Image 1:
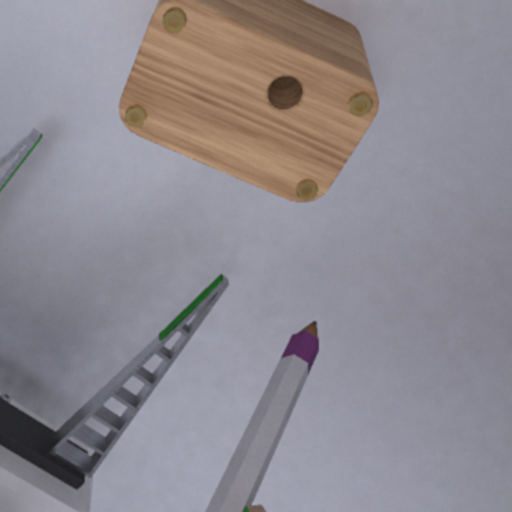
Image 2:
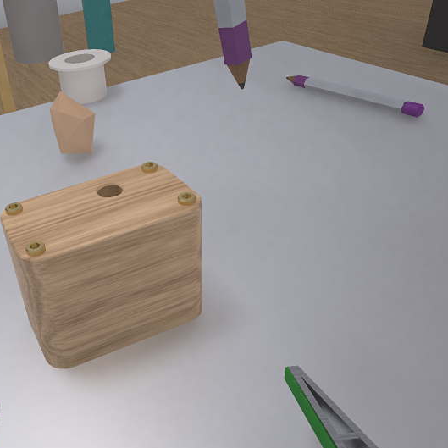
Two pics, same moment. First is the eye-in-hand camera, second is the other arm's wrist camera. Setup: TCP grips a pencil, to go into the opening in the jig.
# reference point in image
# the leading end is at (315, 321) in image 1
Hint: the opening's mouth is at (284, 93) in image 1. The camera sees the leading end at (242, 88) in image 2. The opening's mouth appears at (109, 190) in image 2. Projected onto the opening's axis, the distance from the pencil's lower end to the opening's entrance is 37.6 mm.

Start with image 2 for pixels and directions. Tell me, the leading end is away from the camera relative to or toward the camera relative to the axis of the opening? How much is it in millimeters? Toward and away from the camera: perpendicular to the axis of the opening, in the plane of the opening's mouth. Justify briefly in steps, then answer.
Image 2: leading end at (242, 88), opening at (109, 190)
Image 1: leading end at (315, 321), opening at (284, 93)
Let g be the gap along the axis, d the offset away from image 2's camera, and s the offset to the right in image 2
s ≈ 39.7 mm
In image 2 it looks 21.2 mm out along the axis: 0.87 g + 0.48 d - 0.06 s = 21.2
In image 1 it looks 5.7 mm across the axis (right is positive): 0.84 d + 0.55 s = 5.7
Solving: g = 37.7 mm, d = -19.2 mm
Final answer: 19.2 mm toward
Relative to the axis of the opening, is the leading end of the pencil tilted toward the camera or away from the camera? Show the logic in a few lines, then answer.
If it were straight, the pencil would be seen about 71° from end-on
It's seen about 57° from end-on
Its rear end leans 71 - 57 = 14° toward the camera, so its leading end points away from the camera
Final answer: away
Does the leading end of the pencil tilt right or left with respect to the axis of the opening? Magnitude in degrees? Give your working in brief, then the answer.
Leading end at (242, 88)
20 mm back along its center line: (230, 13)
If it were straight, that would be at (246, 2)
The difference has a component of 17.9 px left
At about 4.5 px/mm, that's 17.9 / 4.5 = 4.0 mm
Its rear end leans asin(4.0 / 20) = 12° that way, so its leading end points right
Final answer: 12 degrees right
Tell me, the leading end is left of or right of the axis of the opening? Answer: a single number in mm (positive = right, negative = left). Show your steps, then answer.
Leading end at (242, 88), opening at (109, 190)
Gap along the axis ≈ 37.6 mm
Pushed straight in, it lands at (237, 212)
Its miss has a component of 125.4 px right
Scale that way ≈ 3.16 px/mm
Offset = 125.4 / 3.16 = 39.7 mm
Final answer: 39.7
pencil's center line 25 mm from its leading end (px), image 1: (285, 385)
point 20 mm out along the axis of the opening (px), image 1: (285, 126)
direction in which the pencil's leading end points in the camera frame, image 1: [0.44, -0.57, 0.69]
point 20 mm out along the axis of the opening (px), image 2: (102, 134)
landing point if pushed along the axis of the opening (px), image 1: (309, 240)
